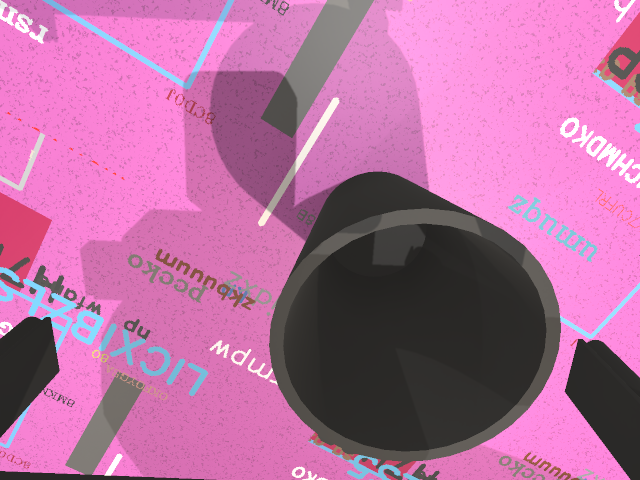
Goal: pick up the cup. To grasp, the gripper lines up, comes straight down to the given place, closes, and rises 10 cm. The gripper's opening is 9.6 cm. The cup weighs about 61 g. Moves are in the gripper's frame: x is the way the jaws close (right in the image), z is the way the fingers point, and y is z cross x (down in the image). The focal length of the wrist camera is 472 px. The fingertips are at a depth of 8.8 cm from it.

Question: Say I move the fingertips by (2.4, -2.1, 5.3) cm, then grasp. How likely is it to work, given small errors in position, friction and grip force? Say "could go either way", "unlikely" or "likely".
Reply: unlikely

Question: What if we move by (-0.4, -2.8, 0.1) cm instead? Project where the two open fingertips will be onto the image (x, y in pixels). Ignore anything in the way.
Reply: (10, 198) and (580, 222)

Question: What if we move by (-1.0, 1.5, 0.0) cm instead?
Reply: (15, 406) and (503, 426)
